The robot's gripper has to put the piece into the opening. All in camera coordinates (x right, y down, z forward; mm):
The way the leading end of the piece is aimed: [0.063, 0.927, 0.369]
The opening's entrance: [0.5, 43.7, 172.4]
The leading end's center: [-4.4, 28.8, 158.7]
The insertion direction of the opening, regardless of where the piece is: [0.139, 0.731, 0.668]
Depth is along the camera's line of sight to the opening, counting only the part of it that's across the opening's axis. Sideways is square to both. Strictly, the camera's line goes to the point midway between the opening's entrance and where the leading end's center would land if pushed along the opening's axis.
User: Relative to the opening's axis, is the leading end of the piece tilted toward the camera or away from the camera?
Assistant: Toward
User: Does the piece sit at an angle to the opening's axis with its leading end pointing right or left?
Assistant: Left
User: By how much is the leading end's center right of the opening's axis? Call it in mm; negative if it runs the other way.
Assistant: -2.0
